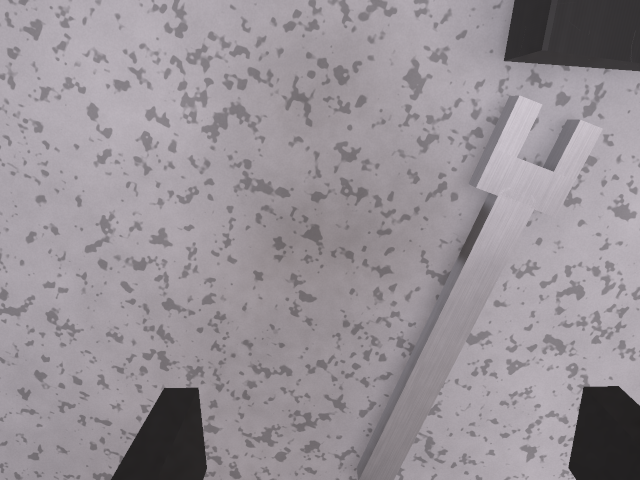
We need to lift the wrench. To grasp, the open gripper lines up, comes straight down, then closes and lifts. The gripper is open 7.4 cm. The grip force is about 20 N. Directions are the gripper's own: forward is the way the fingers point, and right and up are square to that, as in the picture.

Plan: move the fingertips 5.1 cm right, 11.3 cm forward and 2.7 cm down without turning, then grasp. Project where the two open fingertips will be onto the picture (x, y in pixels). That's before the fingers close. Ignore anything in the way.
(381, 304) and (539, 303)

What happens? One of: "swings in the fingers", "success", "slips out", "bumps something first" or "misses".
success
